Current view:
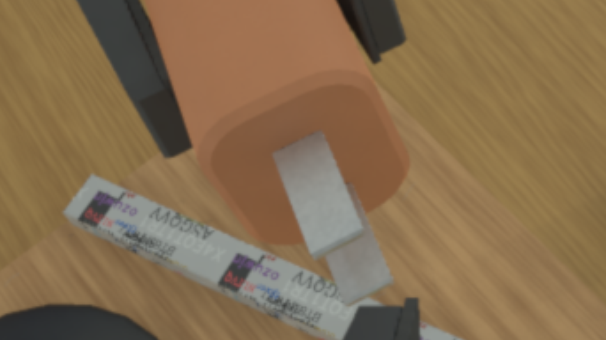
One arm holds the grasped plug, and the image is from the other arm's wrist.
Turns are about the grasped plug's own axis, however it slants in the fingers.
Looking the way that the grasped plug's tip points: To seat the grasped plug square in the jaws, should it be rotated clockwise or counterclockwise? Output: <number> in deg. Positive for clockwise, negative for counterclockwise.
-4
